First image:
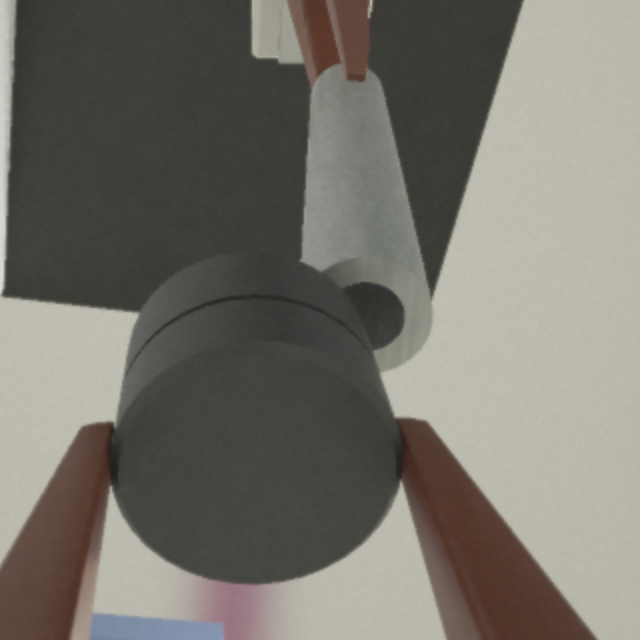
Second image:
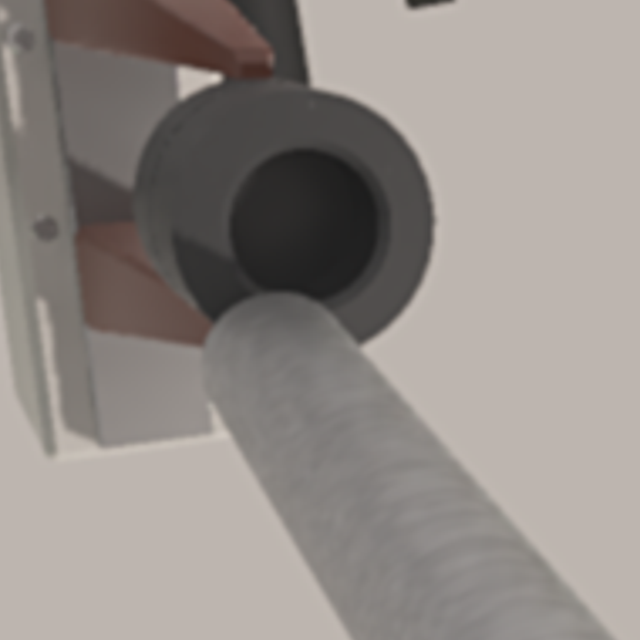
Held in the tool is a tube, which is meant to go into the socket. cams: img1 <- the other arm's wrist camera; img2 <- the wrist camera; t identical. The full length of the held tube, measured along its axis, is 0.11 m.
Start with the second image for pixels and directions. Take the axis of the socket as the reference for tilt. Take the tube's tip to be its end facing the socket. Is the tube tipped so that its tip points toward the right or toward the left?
Its tip points toward the right.

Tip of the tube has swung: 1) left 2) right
2

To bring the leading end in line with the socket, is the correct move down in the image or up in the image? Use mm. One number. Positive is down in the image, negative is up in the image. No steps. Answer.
-15.6

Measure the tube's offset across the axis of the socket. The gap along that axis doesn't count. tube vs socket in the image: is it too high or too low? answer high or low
low

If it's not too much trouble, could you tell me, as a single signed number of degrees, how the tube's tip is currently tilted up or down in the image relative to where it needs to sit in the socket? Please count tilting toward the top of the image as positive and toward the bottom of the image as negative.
+7°

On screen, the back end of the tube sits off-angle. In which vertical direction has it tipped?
Down

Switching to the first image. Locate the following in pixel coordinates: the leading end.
[365, 317]

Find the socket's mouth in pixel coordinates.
[248, 361]

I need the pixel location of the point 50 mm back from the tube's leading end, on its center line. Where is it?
[354, 184]

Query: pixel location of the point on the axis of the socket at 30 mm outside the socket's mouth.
[240, 267]

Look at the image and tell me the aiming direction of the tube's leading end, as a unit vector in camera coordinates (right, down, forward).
[-0.09, 0.39, -0.92]

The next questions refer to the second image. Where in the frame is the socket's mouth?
[308, 228]

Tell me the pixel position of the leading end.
[275, 364]

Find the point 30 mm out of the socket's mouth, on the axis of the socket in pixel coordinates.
[393, 272]

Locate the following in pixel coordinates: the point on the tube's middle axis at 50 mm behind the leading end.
[409, 548]

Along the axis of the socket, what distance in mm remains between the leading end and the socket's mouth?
1.5 mm

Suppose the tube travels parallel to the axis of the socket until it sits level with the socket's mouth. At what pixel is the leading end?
[272, 361]

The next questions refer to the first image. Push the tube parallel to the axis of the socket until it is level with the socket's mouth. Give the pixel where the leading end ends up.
[367, 322]
